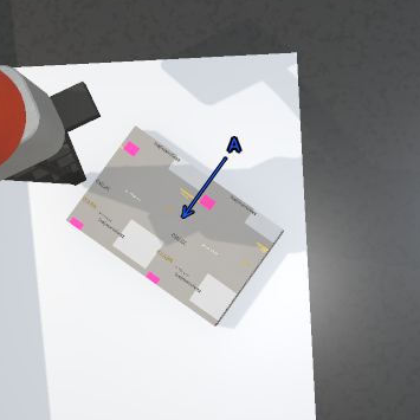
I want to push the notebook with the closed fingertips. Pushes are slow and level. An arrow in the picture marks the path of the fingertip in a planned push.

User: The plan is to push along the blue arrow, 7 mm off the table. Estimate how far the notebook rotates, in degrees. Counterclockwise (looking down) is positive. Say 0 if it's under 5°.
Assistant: 0
